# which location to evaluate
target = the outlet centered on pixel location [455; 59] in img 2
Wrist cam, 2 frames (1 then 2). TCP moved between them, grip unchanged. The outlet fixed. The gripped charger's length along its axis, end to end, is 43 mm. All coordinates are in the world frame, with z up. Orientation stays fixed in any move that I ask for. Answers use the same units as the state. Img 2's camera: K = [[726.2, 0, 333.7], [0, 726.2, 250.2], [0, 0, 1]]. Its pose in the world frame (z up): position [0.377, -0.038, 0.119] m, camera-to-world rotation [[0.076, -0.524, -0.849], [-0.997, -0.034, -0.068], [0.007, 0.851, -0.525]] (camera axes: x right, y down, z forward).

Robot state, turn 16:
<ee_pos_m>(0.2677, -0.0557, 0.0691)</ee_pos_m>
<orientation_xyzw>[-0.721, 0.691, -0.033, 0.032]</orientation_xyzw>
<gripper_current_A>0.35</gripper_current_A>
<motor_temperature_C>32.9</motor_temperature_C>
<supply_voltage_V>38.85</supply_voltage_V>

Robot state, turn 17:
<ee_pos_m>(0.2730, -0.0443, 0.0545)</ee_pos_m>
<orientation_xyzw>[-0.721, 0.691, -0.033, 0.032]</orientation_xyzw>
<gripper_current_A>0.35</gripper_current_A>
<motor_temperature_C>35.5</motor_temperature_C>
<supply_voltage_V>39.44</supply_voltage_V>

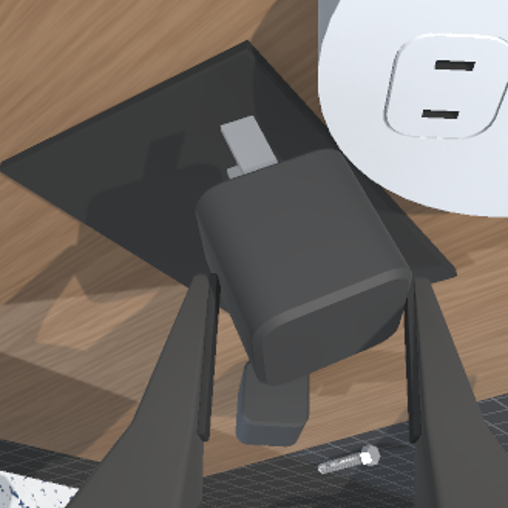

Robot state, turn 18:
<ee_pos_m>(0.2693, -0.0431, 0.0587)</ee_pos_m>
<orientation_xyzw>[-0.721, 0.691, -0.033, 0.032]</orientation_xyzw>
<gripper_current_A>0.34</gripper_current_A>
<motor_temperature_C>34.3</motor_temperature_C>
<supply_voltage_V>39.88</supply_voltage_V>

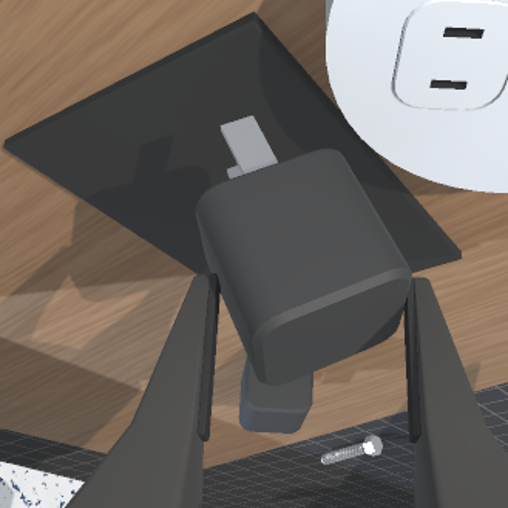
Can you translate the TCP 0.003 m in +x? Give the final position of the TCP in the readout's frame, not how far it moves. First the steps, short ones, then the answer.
Now at (0.2693, -0.0431, 0.0587)
Move by (0.0030, 0.0000, 0.0000)
x: 0.2693 + 0.0030 = 0.2723
y: -0.0431 + 0.0000 = -0.0431
z: 0.0587 + 0.0000 = 0.0587
Answer: (0.2723, -0.0431, 0.0587)
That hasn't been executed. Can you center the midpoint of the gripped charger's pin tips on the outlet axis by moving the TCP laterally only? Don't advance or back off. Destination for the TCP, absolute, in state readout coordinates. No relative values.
(0.2837, -0.0825, 0.0587)
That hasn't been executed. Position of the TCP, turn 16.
(0.2677, -0.0557, 0.0691)
